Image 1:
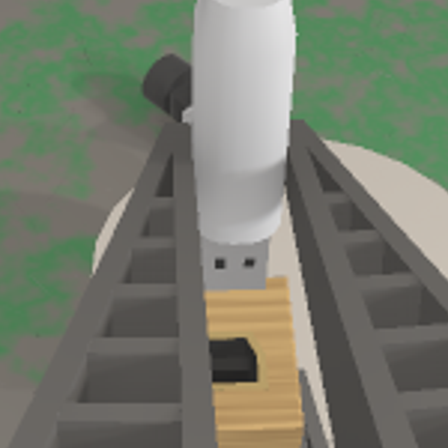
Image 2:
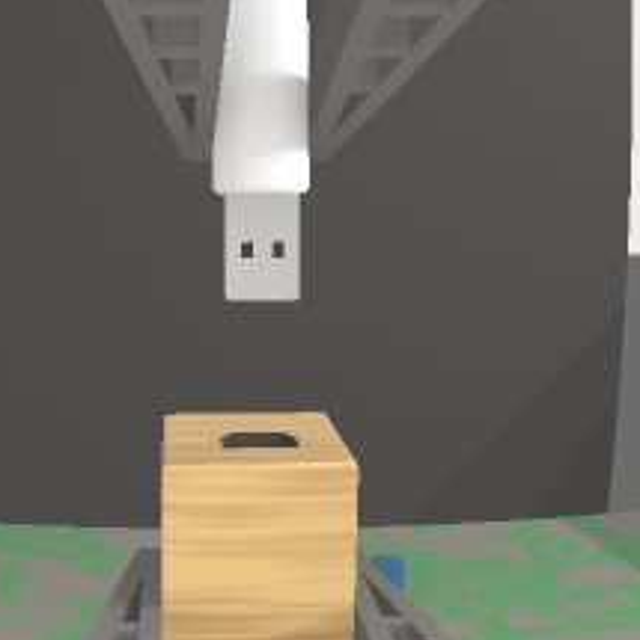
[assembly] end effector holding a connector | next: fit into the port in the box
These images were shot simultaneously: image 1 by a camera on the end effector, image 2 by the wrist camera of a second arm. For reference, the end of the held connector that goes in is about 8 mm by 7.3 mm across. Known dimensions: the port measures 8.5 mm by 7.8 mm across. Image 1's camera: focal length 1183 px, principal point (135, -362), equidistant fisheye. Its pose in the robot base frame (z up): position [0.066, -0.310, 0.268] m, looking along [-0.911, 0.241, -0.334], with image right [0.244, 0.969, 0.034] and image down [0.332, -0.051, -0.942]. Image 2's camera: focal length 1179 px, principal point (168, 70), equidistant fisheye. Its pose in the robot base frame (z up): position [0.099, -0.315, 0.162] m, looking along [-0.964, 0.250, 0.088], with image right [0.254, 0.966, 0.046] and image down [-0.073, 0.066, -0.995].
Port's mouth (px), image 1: (225, 360)
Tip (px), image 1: (231, 270)
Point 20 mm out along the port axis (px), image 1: (231, 270)
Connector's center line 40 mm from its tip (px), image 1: (244, 31)
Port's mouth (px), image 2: (258, 440)
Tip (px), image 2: (260, 297)
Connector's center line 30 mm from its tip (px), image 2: (259, 36)
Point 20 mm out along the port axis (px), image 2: (259, 265)
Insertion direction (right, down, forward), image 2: [0.00, 1.00, -0.08]
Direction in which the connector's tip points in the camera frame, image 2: [0.00, 1.00, -0.09]
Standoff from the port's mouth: 16.0 mm
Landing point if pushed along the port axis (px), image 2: (259, 433)
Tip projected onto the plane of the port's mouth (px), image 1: (227, 341)
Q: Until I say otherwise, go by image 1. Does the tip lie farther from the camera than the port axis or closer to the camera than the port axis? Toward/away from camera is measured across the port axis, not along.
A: Farther
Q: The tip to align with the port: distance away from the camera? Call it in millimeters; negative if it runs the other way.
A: -3.3
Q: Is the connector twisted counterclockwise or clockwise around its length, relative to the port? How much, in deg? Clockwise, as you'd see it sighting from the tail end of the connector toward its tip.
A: 0°
